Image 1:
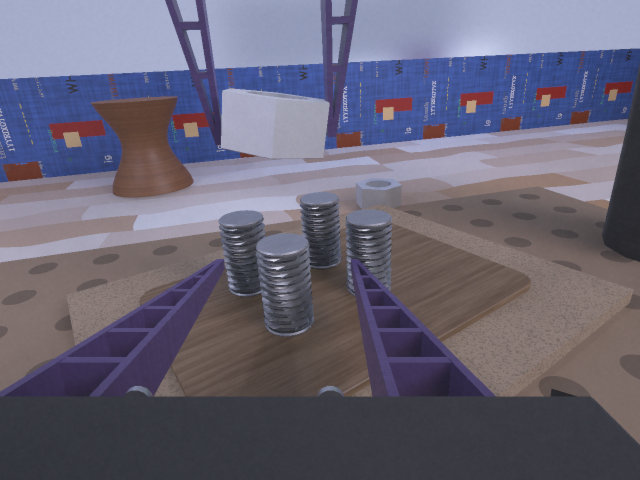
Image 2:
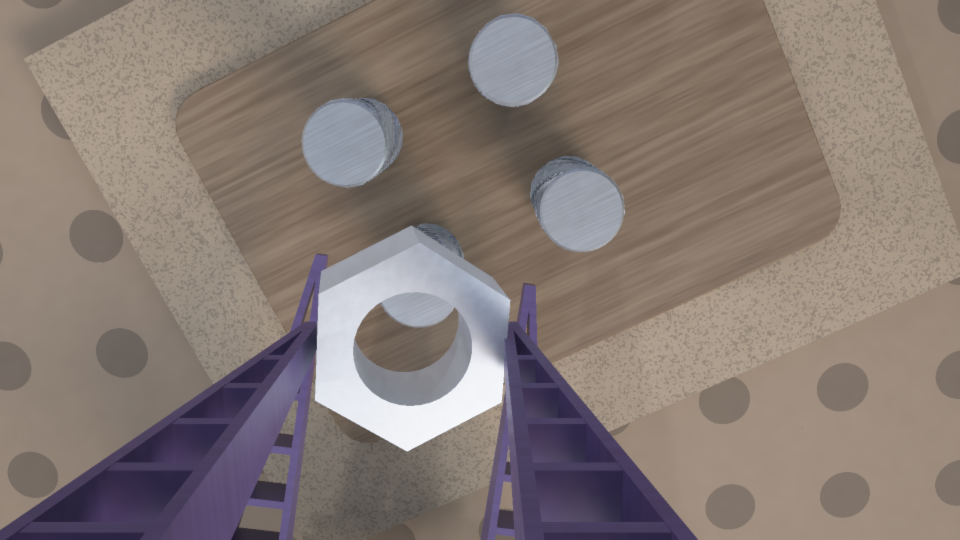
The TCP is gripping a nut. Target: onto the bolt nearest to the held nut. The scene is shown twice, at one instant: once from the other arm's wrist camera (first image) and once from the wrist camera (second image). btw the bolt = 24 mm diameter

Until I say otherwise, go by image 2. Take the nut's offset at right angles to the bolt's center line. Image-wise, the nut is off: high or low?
High

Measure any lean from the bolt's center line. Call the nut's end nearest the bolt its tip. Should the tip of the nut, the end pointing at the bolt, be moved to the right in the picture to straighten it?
Yes
